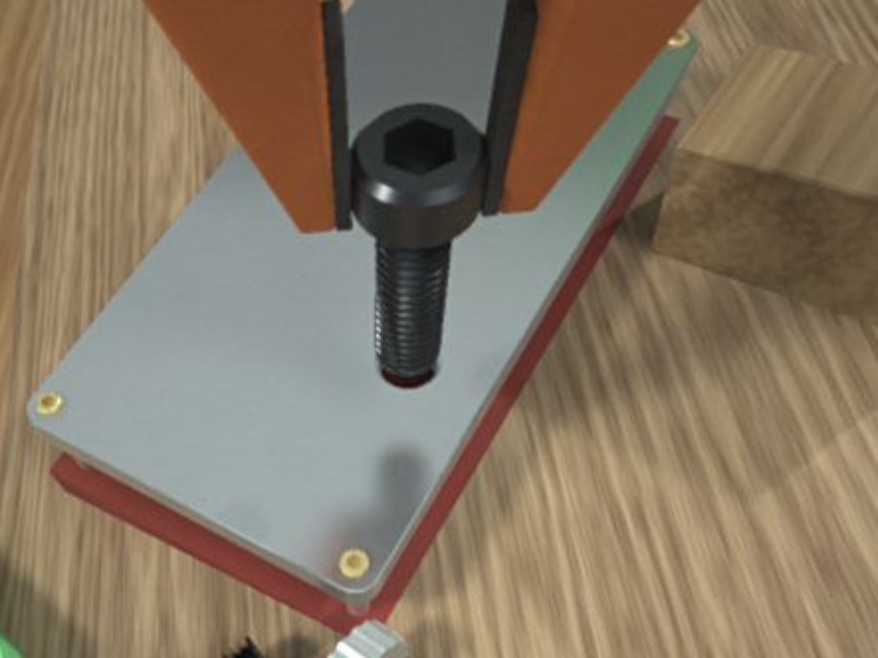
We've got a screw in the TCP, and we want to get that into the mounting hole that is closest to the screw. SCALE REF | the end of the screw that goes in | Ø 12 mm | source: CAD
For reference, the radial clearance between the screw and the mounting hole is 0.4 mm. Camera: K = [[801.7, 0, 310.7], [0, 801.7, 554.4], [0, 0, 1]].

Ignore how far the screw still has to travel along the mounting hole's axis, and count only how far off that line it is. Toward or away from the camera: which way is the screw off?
Toward the camera
